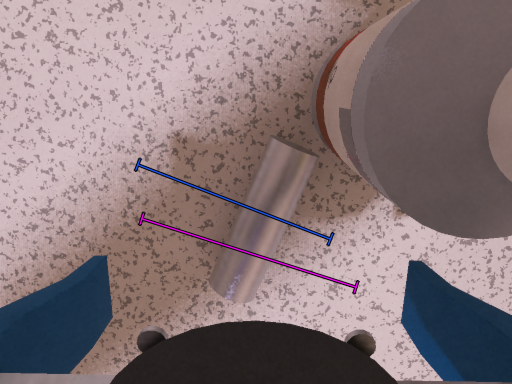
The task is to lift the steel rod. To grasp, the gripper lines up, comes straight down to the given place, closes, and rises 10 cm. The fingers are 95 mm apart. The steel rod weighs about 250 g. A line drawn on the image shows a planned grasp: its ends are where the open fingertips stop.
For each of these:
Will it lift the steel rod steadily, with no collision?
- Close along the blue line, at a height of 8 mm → Yes
